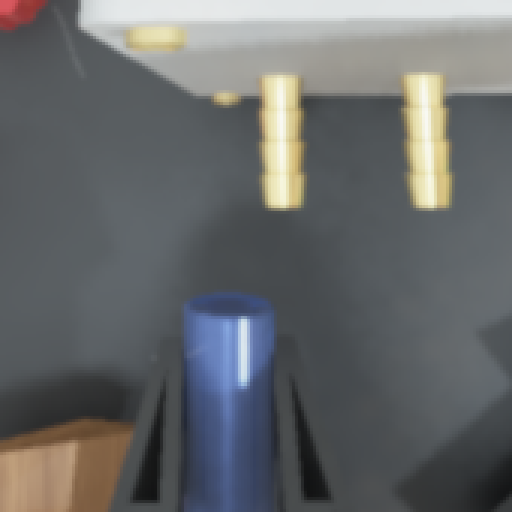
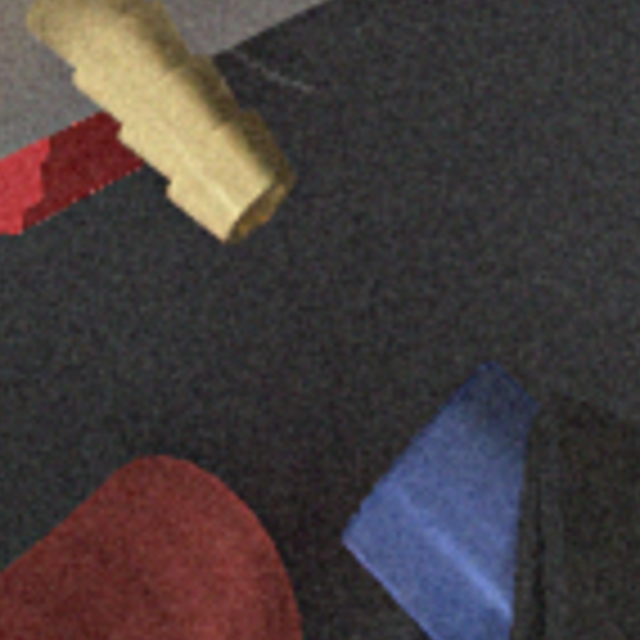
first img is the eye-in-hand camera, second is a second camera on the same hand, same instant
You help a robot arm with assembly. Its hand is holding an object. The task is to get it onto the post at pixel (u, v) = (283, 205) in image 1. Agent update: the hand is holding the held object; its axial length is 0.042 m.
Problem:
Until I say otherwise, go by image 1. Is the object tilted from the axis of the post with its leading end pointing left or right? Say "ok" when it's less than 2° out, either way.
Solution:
ok
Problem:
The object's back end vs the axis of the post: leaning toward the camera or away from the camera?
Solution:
away
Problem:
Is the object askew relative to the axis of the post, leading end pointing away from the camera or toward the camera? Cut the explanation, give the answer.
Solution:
toward
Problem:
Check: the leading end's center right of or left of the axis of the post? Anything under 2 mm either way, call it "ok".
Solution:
left
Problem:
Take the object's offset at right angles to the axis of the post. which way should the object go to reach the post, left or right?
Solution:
right
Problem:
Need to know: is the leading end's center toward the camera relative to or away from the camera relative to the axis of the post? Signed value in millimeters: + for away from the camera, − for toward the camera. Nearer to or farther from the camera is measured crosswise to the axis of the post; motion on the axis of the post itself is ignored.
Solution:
+5.3
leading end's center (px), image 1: (229, 304)
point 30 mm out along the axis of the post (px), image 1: (290, 476)
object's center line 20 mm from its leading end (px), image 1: (228, 476)
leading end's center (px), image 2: (416, 446)
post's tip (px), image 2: (261, 209)
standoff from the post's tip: 12.3 mm
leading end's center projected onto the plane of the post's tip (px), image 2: (263, 266)
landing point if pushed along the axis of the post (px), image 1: (228, 203)
